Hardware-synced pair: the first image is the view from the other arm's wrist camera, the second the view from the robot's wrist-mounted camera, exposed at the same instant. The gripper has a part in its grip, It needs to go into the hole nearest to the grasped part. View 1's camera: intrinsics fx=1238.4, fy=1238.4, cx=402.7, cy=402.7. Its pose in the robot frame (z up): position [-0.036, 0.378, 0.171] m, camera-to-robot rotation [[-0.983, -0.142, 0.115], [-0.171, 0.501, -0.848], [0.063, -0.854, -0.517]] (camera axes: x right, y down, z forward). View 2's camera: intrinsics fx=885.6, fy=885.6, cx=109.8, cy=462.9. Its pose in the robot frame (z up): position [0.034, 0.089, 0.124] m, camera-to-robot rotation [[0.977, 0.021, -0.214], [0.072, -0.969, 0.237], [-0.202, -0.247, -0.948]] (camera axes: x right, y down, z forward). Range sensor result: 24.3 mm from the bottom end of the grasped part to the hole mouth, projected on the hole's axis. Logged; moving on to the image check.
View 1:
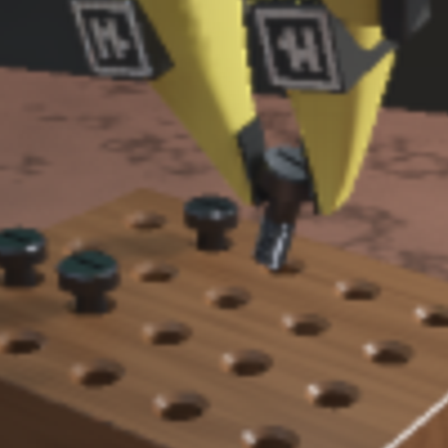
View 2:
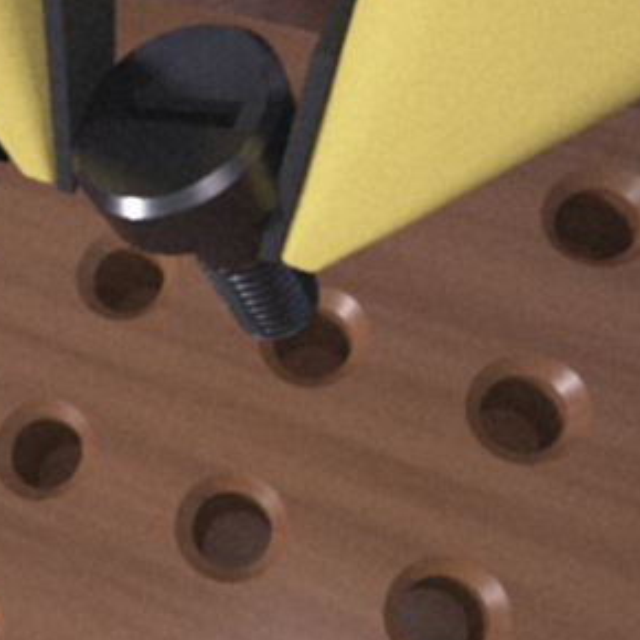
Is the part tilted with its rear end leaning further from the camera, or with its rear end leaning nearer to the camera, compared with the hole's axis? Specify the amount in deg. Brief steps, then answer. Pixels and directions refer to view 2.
Tip at (278, 303)
20 mm back along its center line: (200, 166)
If it were straight, that would be at (271, 180)
The difference has a component of 25.2 px further from the camera
At about 12.75 px/mm, that's 25.2 / 12.75 = 2.0 mm
Its rear end leans asin(2.0 / 20) = 6° that way, so its tip points nearer to the camera
=> 6° further
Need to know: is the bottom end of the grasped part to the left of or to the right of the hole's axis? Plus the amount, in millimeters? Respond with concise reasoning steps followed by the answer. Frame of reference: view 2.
Tip at (278, 303), hole at (313, 336)
Gap along the axis ≈ 24.3 mm
Pushed straight in, it lands at (283, 390)
Its miss has a component of 30.2 px to the left
Scale that way ≈ 8.78 px/mm
Offset = 30.2 / 8.78 = 3.4 mm
=> 3.4 mm left
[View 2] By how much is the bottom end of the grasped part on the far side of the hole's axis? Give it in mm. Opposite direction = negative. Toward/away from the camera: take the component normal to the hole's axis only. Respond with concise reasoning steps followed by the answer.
View 2: tip at (278, 303), hole at (313, 336)
View 1: tip at (268, 259), hole at (247, 362)
Let g be the gap along the axis, d the offset away from view 2's camera, and s the offset to the right in view 2
s ≈ -3.4 mm
In view 2 it looks 2.9 mm out along the axis: 0.38 g + 0.92 d + 0.04 s = 2.9
In view 1 it looks 23.9 mm out along the axis: 0.87 g - 0.48 d + 0.13 s = 23.9
Solving: g = 24.3 mm, d = -6.7 mm
=> -6.7
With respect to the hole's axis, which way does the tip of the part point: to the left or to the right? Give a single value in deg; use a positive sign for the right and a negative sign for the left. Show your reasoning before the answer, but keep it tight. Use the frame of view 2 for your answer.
Tip at (278, 303)
20 mm back along its center line: (200, 166)
If it were straight, that would be at (271, 180)
The difference has a component of 72.4 px to the left
At about 14.48 px/mm, that's 72.4 / 14.48 = 5.0 mm
Its rear end leans asin(5.0 / 20) = 14° that way, so its tip points to the right
=> 14
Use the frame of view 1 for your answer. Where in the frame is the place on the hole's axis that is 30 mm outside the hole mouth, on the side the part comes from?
(246, 246)
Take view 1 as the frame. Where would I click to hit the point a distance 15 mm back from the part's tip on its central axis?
(283, 204)
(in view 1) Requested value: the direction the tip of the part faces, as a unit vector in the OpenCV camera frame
[-0.29, 0.74, 0.61]
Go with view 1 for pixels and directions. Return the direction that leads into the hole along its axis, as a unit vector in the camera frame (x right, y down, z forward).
[-0.06, 0.85, 0.52]
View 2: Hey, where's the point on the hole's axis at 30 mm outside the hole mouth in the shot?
(318, 200)
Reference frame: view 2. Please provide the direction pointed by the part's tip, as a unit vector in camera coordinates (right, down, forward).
[0.43, 0.33, 0.84]
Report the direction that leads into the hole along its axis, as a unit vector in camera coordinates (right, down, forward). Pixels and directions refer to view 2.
[0.20, 0.25, 0.95]
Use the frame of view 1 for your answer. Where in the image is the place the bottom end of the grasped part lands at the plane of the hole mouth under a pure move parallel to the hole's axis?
(268, 351)
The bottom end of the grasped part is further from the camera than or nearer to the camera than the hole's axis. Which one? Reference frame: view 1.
Further
